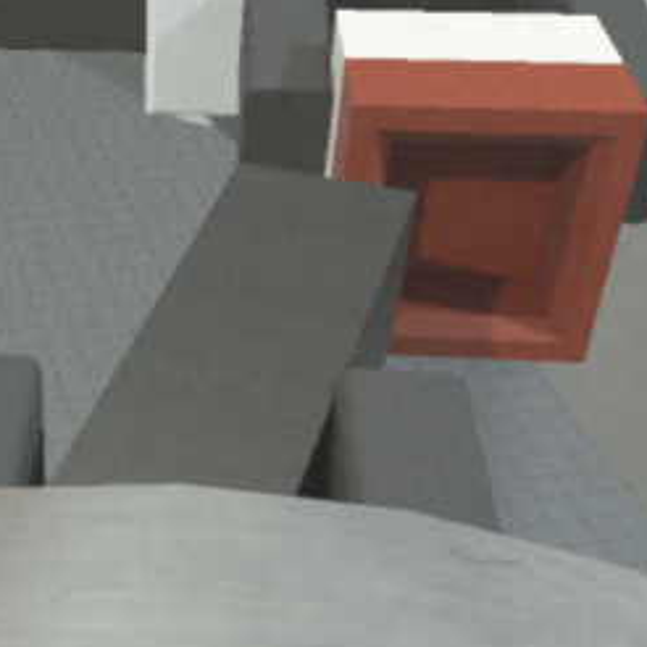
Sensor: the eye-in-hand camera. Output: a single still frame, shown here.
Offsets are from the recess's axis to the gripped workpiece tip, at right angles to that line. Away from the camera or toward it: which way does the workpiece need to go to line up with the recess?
away
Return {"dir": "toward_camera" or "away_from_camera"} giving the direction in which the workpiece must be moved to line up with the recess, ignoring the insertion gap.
{"dir": "away_from_camera"}
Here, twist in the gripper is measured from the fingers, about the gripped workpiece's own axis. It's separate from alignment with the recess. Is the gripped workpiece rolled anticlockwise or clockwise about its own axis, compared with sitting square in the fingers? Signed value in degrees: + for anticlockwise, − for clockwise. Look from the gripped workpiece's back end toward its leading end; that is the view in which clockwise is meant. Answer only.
1
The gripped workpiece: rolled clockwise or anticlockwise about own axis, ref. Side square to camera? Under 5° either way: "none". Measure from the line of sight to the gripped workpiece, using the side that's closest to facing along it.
anticlockwise
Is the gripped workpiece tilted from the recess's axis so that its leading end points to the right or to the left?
right
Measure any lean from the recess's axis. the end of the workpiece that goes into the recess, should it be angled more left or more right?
left
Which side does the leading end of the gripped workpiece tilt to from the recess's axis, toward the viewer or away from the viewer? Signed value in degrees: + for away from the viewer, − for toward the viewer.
-1
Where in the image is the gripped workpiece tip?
(317, 253)
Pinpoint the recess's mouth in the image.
(475, 241)
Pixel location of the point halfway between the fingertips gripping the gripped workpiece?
(183, 445)
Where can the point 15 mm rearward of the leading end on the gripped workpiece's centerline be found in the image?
(269, 355)
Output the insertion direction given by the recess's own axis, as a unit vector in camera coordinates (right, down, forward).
[0.09, -0.64, 0.77]
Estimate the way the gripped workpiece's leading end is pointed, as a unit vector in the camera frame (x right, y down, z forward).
[0.37, -0.67, 0.64]
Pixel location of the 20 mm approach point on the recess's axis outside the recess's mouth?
(508, 359)
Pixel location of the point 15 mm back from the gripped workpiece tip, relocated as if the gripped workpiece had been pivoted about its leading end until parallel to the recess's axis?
(326, 346)
